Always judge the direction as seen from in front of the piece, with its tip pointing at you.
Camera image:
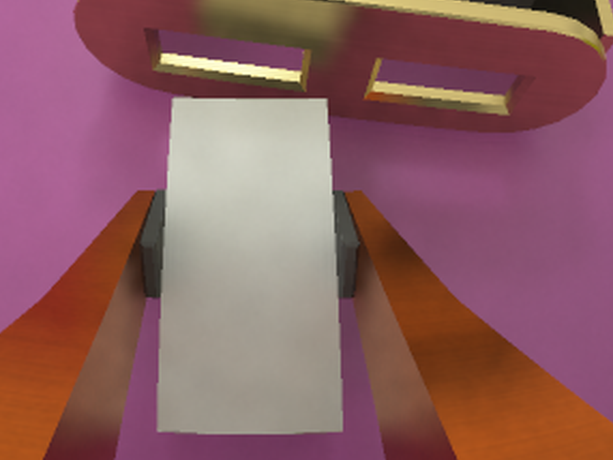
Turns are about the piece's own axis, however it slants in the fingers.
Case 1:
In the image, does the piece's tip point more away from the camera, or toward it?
away
